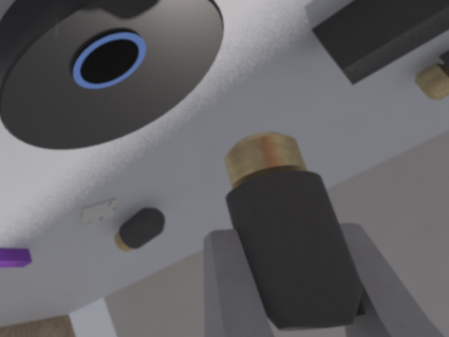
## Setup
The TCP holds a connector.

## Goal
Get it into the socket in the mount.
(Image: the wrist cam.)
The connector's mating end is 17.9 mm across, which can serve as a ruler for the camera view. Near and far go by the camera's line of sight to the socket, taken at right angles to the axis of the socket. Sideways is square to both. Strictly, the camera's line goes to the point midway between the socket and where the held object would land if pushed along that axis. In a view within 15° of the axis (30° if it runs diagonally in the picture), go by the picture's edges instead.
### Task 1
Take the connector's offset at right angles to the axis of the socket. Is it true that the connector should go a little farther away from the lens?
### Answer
No
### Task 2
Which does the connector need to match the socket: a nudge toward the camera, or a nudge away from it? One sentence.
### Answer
It needs a nudge toward the camera.
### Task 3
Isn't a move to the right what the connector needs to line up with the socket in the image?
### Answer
No
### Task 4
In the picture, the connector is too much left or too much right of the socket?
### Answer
Too much right
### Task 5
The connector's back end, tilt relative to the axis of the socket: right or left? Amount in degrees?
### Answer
12° left
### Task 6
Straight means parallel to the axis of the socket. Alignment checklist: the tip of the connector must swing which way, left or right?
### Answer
left
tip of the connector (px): (256, 143)
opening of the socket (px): (109, 62)
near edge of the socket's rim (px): (97, 46)
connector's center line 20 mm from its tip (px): (278, 212)
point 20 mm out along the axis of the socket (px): (134, 116)
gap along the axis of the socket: 35.3 mm
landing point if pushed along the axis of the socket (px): (200, 50)
